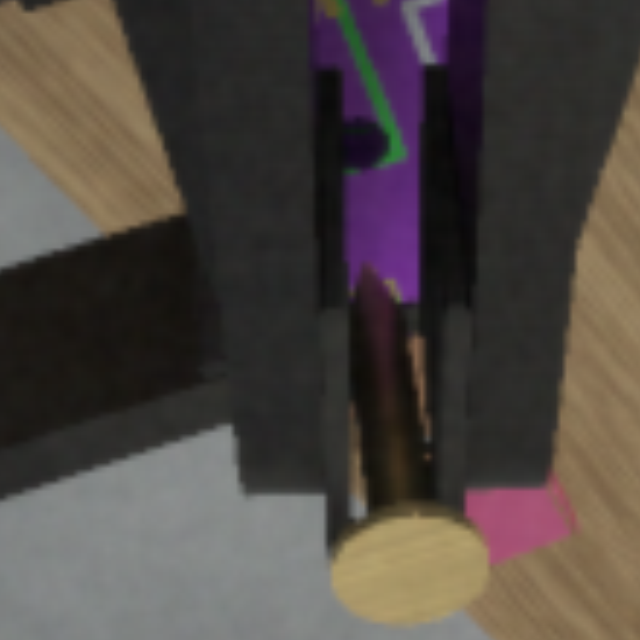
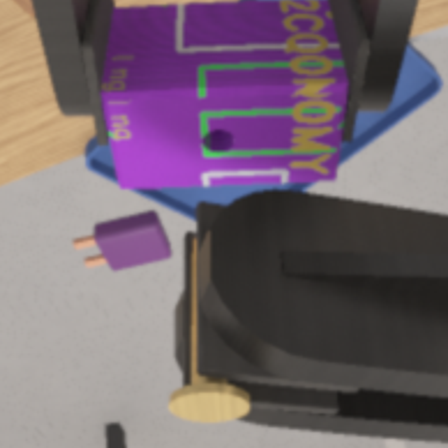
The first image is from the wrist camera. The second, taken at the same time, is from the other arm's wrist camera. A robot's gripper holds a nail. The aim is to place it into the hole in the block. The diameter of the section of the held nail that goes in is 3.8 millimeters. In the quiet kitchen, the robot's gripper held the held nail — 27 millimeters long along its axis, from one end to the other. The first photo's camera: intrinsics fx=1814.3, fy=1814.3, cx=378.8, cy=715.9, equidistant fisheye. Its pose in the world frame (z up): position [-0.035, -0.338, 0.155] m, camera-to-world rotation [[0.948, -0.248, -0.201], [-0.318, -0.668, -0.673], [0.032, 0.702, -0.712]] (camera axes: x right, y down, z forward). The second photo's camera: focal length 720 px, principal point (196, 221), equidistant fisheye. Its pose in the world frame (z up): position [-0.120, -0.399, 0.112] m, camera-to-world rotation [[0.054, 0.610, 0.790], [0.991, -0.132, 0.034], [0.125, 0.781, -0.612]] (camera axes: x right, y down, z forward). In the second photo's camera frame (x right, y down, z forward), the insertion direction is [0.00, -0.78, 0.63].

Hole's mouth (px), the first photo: (357, 144)
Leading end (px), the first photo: (366, 264)
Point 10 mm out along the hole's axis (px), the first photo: (363, 231)
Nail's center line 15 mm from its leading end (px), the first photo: (389, 423)
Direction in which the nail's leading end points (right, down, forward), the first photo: [-0.09, -0.78, 0.62]
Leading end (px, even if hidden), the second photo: (209, 206)
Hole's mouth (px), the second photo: (218, 141)
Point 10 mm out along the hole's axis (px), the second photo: (220, 197)
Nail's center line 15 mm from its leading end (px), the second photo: (209, 311)
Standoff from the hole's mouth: 11.7 mm
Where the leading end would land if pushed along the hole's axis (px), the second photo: (208, 140)
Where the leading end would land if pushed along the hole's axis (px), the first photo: (359, 161)

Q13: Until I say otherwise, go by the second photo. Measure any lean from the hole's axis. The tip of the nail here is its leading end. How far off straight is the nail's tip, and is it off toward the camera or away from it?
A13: 2°, toward the camera

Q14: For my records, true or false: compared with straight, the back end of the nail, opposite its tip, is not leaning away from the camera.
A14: False

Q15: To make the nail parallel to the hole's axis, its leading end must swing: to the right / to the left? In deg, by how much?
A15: 1° left
